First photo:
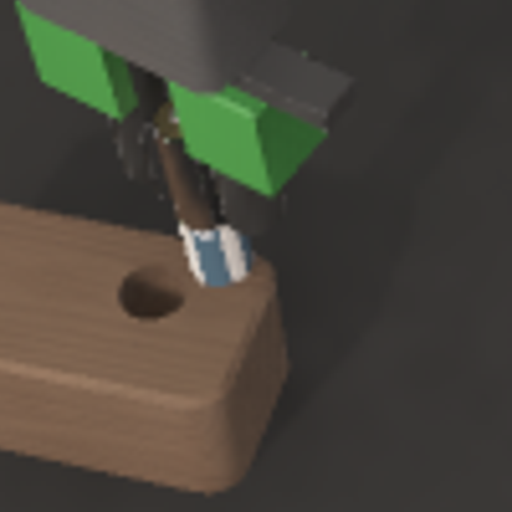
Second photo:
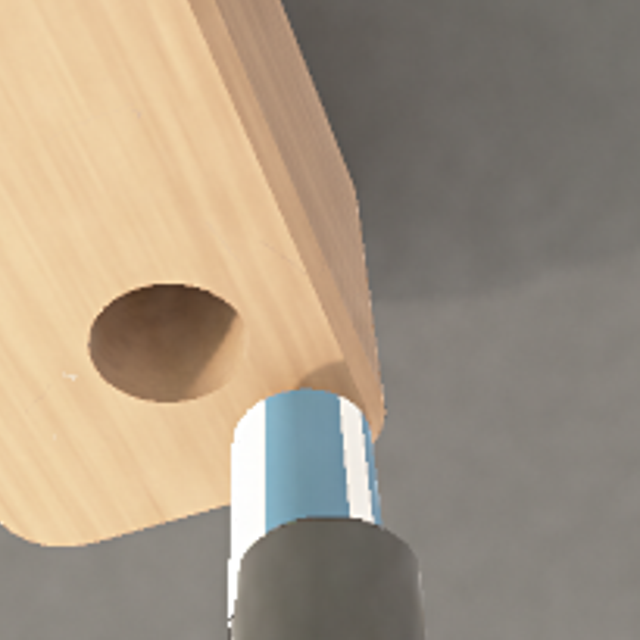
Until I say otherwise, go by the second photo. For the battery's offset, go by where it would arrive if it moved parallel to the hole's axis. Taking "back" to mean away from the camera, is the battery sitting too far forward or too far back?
too far back
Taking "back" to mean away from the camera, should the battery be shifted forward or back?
forward
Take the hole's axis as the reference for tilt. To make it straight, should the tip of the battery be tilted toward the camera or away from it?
The tip should be tilted 4° toward the camera.
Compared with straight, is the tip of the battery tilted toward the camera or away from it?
The tip is tilted 4° away from the camera.
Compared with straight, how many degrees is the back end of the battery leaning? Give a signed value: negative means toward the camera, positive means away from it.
-4°
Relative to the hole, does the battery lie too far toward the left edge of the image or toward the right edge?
It lies too far toward the right edge.
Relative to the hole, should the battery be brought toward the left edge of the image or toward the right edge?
It should be brought toward the left edge.
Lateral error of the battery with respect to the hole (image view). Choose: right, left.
Right
